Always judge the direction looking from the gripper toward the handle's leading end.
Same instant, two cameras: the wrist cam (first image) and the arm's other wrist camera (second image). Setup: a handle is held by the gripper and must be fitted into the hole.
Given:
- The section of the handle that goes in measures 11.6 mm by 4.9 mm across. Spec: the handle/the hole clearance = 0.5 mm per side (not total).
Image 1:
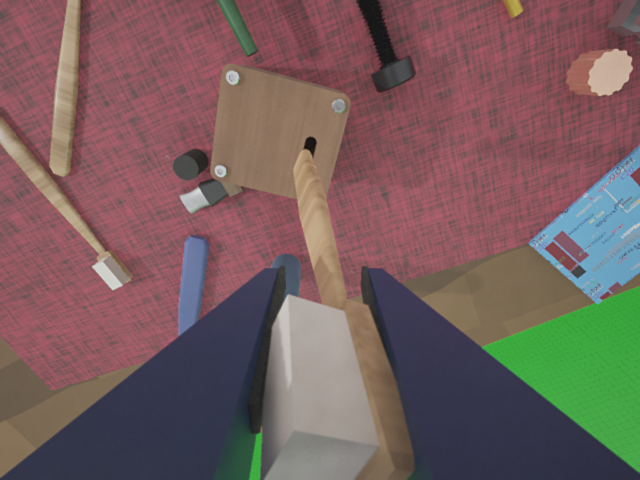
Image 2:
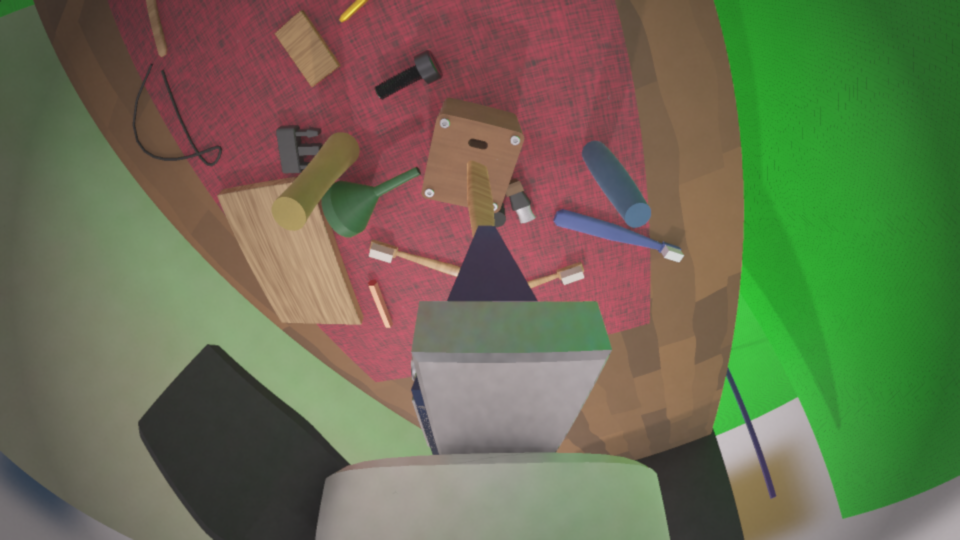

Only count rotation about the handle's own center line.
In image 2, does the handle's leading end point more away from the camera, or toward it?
away

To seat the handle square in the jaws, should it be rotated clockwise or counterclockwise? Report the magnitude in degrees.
counterclockwise, 24°

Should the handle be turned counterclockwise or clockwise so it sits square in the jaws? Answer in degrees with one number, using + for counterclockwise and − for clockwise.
24
